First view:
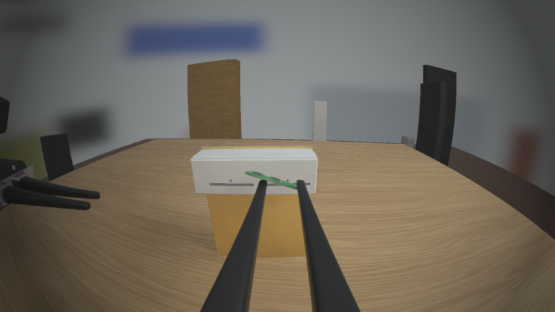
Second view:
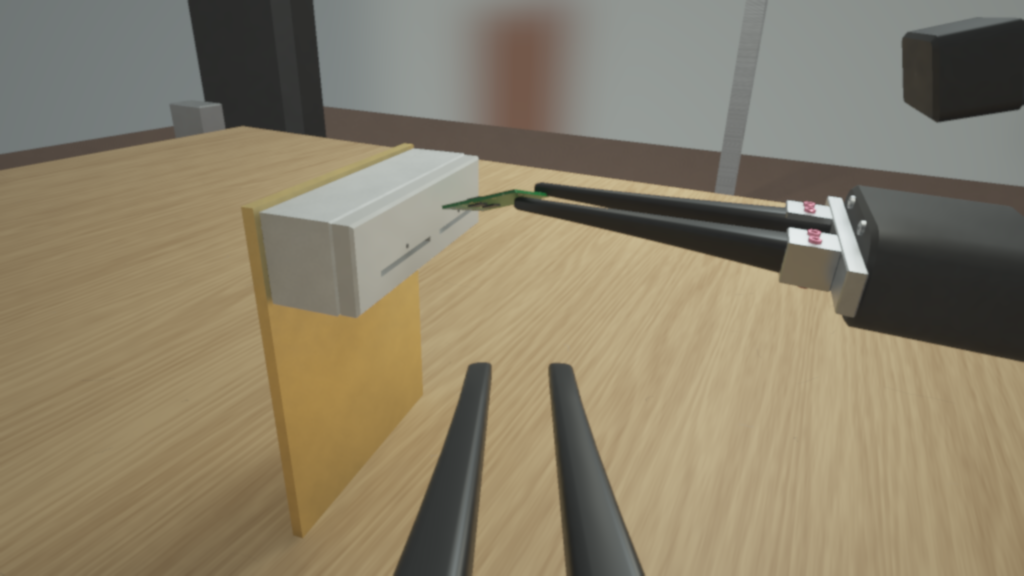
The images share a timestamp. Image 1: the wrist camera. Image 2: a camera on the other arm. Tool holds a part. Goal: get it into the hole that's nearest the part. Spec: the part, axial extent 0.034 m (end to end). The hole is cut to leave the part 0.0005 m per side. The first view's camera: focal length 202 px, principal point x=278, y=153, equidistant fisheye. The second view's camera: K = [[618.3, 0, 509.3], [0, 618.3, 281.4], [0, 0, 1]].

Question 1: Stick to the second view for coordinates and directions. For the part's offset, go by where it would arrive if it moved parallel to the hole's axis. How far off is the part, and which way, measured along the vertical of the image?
4.7 mm toward the top

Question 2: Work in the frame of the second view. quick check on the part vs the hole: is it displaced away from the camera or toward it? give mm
toward the camera, 15.5 mm

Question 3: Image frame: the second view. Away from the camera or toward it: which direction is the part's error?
Toward the camera.

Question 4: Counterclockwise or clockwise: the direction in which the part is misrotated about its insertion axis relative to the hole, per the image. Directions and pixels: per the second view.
clockwise

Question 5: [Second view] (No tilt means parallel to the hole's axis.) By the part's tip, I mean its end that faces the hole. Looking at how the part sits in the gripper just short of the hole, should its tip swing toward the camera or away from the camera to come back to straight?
Its tip should swing 6° toward the camera.

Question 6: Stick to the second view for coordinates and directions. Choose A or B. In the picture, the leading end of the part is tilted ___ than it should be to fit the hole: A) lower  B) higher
A

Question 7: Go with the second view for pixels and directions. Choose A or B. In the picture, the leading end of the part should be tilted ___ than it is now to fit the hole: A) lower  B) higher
B

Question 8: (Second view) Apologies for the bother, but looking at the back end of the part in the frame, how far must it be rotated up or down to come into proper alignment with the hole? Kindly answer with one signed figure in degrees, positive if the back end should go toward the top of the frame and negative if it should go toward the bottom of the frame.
-18°

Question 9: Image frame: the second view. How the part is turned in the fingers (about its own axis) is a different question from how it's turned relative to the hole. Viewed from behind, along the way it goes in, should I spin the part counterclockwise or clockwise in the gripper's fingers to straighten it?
counterclockwise
